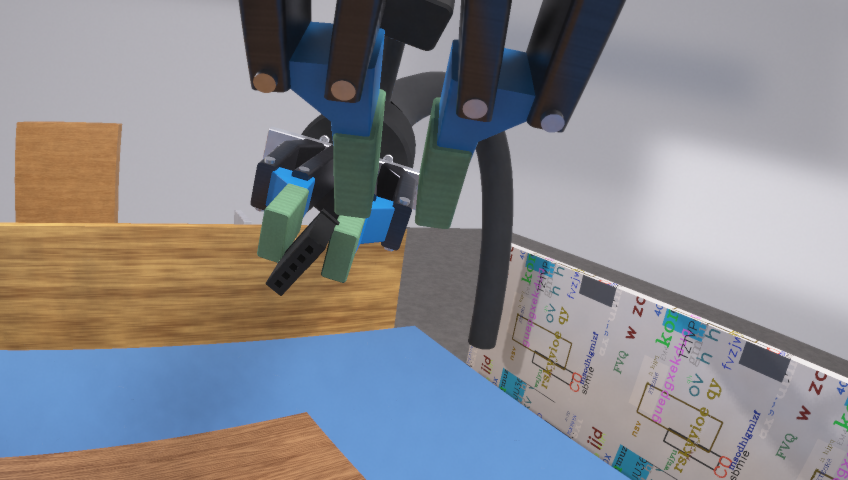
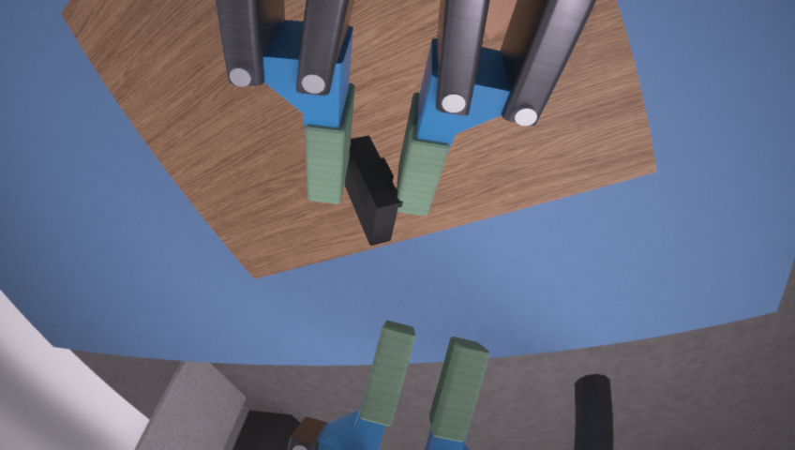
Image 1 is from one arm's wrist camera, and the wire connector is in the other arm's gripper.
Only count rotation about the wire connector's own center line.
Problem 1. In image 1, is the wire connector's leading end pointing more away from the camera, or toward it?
Toward
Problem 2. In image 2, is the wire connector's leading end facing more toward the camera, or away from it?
Away
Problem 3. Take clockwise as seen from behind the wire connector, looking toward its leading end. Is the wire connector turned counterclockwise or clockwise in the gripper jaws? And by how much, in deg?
Counterclockwise, 26 degrees
